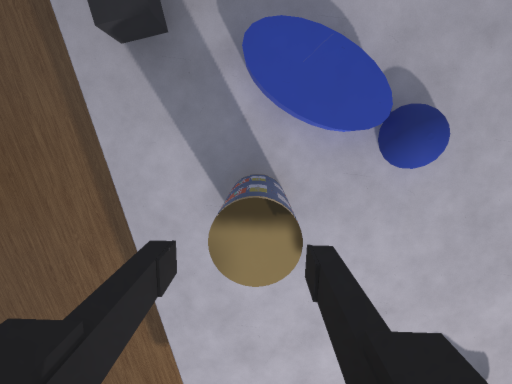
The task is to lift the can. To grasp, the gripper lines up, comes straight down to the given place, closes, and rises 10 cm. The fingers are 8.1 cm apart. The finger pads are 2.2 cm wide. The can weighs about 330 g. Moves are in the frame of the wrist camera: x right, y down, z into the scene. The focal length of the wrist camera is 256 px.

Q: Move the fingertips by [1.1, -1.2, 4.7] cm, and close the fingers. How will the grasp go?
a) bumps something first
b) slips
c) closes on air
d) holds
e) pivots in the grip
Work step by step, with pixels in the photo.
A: Open fingertips: [208, 227] and [308, 230]
Their height above the table: 9.2 cm
Way in: clear.
The fingers overlap it by 3.0 cm from their tips.
Width at the pads: 6.5 cm
Once gripped, the pads press on it head-on.
Weight: about 330 g
Center of mass: [256, 217], 0.0 cm horizontally from the middle of where it's gripped
The pads can hold that.
Answer: d
